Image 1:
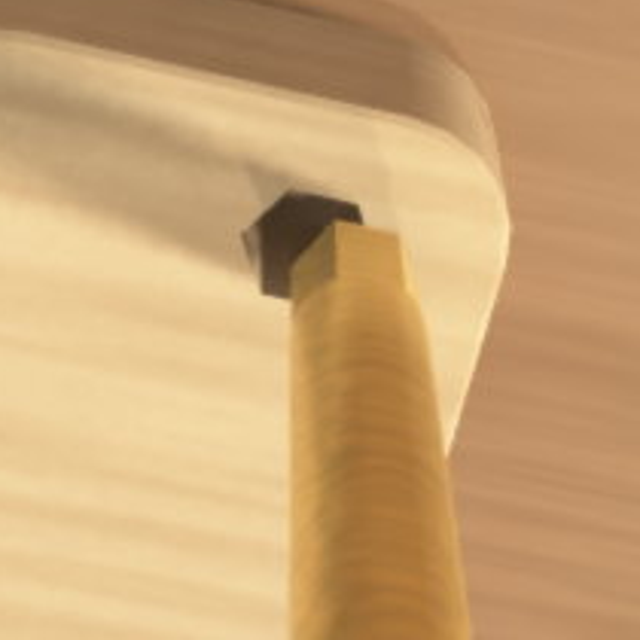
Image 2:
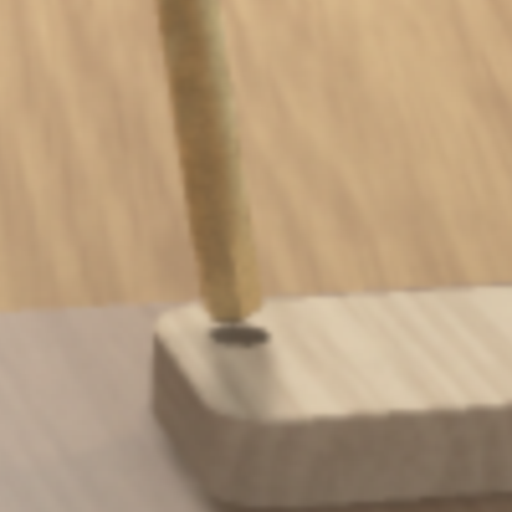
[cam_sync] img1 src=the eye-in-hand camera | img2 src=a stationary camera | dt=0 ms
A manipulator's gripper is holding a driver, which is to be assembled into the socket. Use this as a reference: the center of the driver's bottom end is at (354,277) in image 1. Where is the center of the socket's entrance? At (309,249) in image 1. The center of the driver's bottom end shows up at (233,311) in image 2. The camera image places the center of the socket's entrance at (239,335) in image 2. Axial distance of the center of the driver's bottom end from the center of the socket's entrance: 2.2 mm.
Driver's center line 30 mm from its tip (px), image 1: (370,502)
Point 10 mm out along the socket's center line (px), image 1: (311,342)
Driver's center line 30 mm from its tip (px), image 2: (201,96)
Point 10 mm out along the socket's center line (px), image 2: (242,260)
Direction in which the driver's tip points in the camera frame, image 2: [0.14, 0.95, 0.28]
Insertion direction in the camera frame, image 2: [-0.03, 0.98, 0.18]
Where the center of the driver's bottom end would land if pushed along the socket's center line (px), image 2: (233,327)
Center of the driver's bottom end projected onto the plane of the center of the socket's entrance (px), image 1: (353,257)
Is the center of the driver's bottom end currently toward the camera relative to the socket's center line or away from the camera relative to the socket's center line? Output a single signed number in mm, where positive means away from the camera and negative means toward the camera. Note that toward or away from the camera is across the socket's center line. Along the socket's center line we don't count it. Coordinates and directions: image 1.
0.7
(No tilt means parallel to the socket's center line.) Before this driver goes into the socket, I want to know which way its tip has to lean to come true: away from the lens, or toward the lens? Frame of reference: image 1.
Toward the lens
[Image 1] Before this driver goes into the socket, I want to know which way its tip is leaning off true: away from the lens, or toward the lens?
Away from the lens
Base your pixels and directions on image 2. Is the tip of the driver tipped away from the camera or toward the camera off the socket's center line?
Away
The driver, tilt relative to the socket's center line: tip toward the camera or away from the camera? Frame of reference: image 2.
Away
